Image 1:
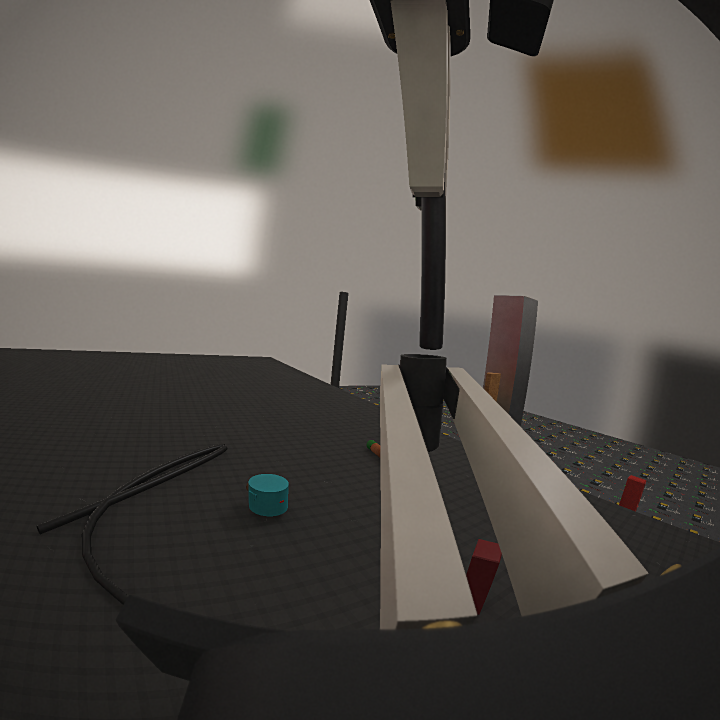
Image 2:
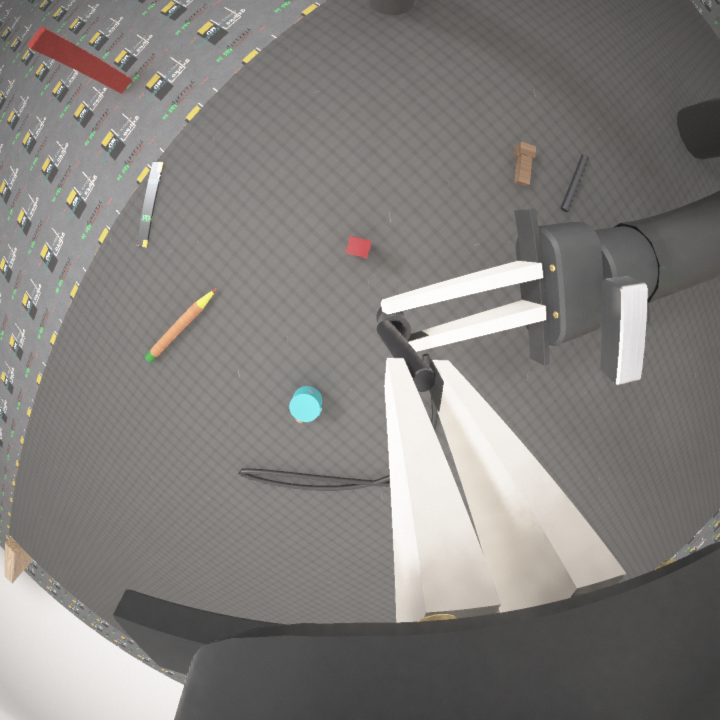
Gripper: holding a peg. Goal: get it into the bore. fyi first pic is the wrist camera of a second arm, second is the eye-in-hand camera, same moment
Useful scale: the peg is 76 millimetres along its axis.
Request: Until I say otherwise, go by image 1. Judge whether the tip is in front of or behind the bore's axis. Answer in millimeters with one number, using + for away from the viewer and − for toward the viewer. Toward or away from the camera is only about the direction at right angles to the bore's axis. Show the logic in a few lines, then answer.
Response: Image 1: tip at (430, 347), bore at (423, 356)
Image 2: tip at (384, 328), bore at (395, 331)
Let g be the gap along the axis, d the offset away from image 1's camera, and s the offset to the right in image 1
s ≈ 2.8 mm
In image 1 it looks 4.0 mm out along the axis: 1.0 g + 0.09 d = 4.0
In image 2 it looks -5.2 mm across the axis (right is positive): -0.94 d + 0.33 s = -5.2
Solving: g = 3.4 mm, d = 6.5 mm
Answer: 6.5
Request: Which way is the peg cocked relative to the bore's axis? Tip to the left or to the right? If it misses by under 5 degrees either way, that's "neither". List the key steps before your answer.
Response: Tip at (430, 347)
50 mm back along its center line: (433, 229)
If it were straight, that would be at (435, 232)
The difference has a component of 1.3 px to the left
At about 2.35 px/mm, that's 1.3 / 2.35 = 0.6 mm
Its rear end leans asin(0.6 / 50) = 1° that way, so its tip points to the right
Answer: neither
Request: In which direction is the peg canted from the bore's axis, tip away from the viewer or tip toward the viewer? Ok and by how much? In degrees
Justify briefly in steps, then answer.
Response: If it were straight, the peg would be seen about 86° from end-on
It's seen about 78° from end-on
Its rear end leans 86 - 78 = 8° toward the viewer, so its tip points away from the viewer
Answer: Away, 8 degrees
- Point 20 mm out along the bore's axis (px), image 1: (426, 307)
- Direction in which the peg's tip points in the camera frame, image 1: [0.00, 0.97, 0.25]
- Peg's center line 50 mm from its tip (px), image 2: (407, 358)
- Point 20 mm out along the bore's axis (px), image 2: (398, 341)
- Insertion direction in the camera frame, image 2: [0.01, -0.35, 0.94]
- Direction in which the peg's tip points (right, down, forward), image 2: [-0.13, -0.35, 0.93]
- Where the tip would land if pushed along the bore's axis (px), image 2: (384, 327)
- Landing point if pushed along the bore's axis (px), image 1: (430, 355)
